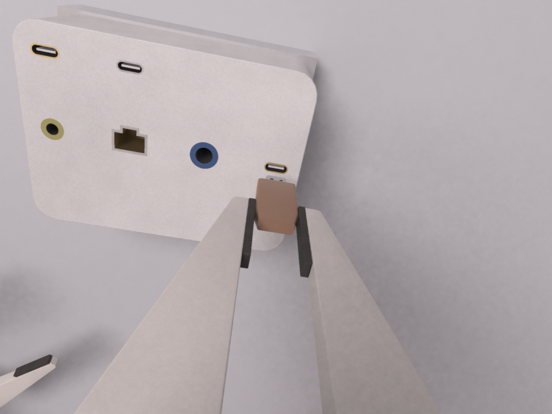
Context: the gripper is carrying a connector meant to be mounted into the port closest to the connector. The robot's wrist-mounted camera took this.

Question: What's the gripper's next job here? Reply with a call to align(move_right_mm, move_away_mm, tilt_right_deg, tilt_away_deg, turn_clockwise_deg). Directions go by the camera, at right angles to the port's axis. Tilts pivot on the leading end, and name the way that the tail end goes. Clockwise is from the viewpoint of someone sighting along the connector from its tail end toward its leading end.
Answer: align(0.1, -0.4, 0, 0, 0)
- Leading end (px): [275, 179]
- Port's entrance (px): [276, 168]
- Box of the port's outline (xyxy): [265, 163, 286, 172]
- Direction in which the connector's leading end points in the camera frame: [0.00, -0.49, 0.87]
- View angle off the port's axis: 23°
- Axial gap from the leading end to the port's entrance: 10 mm
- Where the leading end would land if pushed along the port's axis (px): [275, 169]
